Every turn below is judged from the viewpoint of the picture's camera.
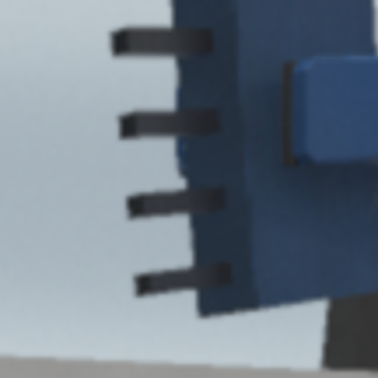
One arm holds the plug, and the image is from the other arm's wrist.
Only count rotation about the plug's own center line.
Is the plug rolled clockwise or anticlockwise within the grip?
anticlockwise
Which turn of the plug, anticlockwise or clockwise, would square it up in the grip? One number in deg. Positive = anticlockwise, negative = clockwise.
-5
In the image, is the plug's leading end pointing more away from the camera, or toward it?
toward
